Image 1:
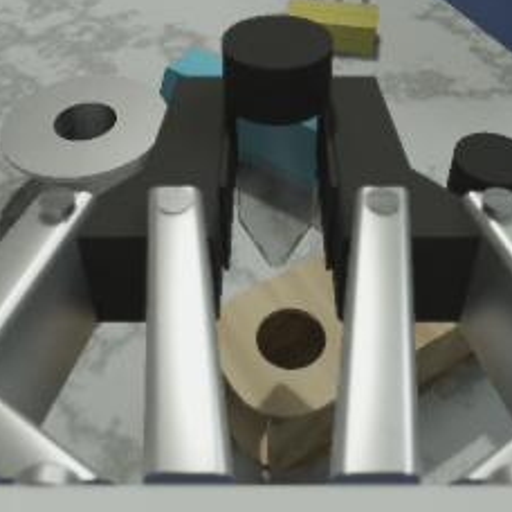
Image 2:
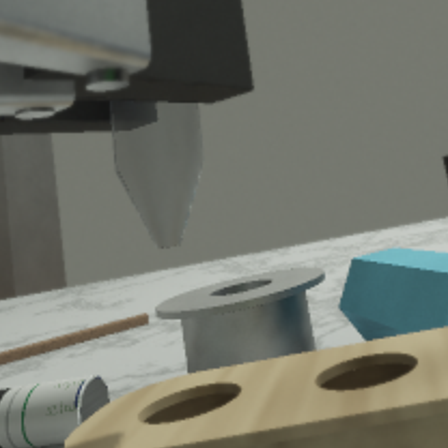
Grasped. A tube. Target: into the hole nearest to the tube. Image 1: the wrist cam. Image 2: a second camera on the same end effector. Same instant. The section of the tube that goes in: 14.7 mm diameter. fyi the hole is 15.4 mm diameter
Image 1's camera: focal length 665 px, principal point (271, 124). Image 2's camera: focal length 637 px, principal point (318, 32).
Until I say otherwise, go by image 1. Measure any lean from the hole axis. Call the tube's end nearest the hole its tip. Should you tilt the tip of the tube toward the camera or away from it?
away
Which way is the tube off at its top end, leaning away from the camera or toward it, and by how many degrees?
Away from the camera, 3°
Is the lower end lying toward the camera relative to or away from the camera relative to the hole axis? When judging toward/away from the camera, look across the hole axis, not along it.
Away
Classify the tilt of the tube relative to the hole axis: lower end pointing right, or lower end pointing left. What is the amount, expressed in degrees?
0°
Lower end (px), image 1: (276, 261)
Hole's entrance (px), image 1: (290, 337)
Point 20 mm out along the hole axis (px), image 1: (292, 278)
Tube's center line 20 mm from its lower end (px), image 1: (276, 184)
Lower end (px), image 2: (168, 246)
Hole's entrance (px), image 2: (190, 401)
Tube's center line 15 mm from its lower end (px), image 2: (159, 154)
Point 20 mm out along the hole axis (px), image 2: (171, 263)
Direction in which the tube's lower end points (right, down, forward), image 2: [0.16, 0.95, -0.26]
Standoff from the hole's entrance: 22.3 mm
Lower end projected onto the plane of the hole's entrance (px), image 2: (189, 394)
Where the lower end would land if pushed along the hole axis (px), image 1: (275, 327)
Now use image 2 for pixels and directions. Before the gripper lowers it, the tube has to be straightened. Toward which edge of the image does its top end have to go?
Left
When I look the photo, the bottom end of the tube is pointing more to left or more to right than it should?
left
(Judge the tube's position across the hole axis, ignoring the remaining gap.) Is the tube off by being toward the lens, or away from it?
Away from the lens, 4.2 mm.
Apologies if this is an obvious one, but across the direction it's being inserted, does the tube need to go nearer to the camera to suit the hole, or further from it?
nearer
